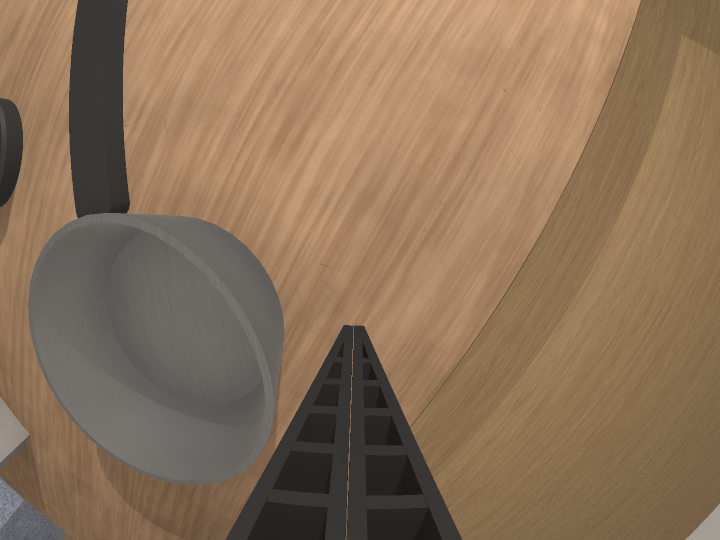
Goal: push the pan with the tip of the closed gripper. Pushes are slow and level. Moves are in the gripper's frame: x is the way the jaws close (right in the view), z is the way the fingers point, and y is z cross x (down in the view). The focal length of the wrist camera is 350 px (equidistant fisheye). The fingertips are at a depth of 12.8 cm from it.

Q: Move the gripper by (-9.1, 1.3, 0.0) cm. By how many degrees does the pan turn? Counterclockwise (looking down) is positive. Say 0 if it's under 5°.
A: 0
